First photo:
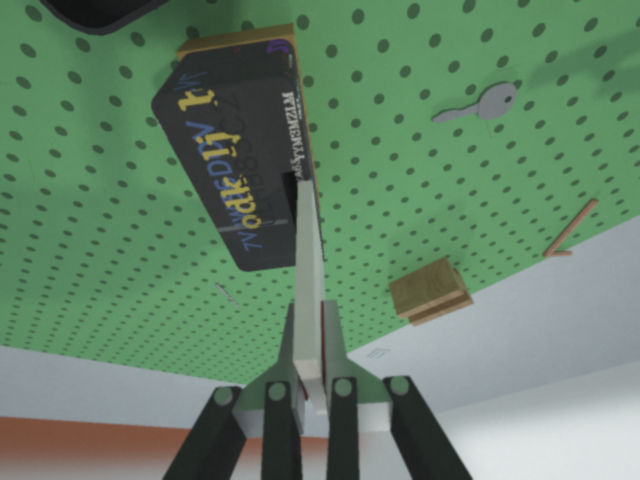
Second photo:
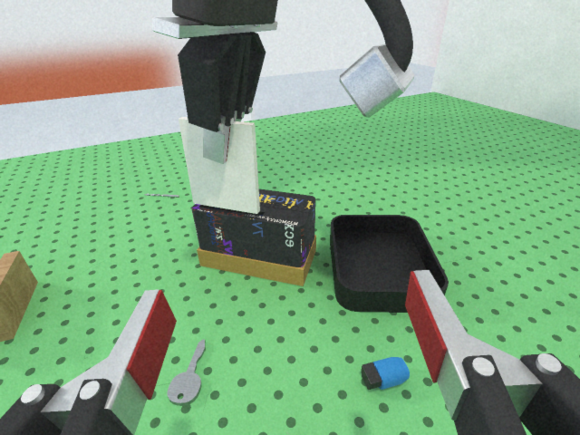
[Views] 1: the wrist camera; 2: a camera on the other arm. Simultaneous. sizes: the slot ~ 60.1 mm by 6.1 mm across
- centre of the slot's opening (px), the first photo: (299, 221)
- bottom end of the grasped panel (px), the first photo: (312, 230)
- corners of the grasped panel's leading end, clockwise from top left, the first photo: (298, 181), (312, 180), (323, 266), (313, 267)
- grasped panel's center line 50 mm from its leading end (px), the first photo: (314, 326)
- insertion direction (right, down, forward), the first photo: [-0.07, -0.74, 0.67]
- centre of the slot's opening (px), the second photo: (231, 209)
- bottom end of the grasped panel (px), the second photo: (226, 207)
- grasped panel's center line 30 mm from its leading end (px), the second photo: (222, 174)
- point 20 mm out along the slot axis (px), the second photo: (228, 189)
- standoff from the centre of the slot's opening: 6 mm
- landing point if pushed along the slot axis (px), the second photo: (227, 213)
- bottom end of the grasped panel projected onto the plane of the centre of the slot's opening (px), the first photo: (312, 221)
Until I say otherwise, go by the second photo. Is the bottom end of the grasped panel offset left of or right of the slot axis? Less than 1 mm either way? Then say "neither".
left
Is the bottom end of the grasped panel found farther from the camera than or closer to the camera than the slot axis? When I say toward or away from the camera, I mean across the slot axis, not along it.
closer
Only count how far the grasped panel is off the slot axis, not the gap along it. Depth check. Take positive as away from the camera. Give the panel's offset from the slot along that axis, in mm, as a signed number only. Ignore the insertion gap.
-5
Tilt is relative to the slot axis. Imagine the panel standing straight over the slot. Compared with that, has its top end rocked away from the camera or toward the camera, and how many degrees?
Away from the camera, 1.9 degrees.
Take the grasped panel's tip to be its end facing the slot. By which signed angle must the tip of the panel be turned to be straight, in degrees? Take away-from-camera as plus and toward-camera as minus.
+1.9°
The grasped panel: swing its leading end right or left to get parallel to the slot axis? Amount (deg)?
right, 1.1°
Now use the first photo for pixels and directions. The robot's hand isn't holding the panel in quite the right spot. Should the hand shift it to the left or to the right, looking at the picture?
It should shift it to the left.
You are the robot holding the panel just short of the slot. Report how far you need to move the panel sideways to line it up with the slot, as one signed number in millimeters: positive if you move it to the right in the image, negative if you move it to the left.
-6 mm
